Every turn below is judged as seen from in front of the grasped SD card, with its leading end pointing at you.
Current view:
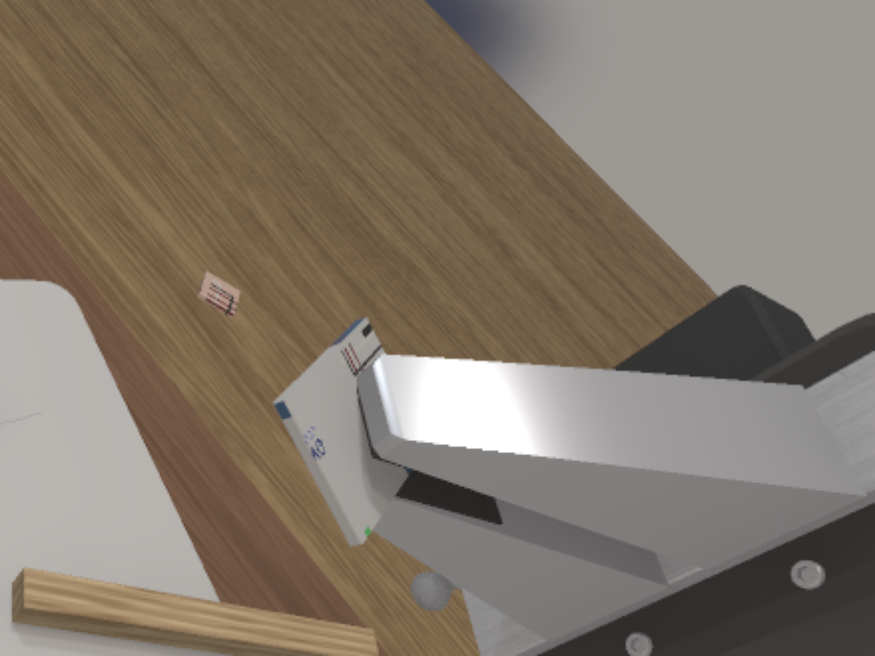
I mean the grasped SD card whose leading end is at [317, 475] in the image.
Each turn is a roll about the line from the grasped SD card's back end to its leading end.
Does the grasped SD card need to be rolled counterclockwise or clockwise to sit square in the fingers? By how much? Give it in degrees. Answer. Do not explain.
counterclockwise, 18.5°
